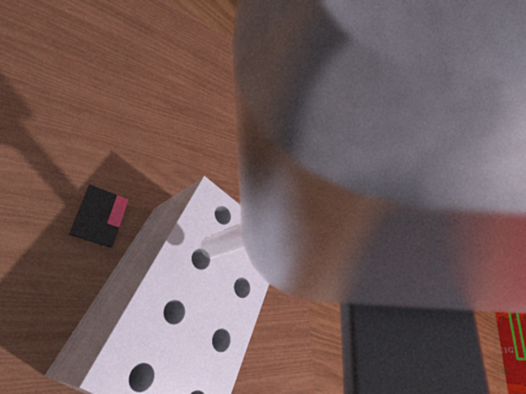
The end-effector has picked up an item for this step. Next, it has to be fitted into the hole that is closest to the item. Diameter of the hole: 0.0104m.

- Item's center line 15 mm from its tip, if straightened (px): (228, 240)
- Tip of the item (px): (209, 247)

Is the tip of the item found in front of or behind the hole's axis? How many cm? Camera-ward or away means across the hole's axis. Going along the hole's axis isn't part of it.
0.4 cm in front
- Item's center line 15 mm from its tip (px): (228, 240)
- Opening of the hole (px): (201, 259)
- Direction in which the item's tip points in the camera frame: [-0.64, 0.30, 0.71]
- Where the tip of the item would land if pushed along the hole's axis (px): (191, 254)
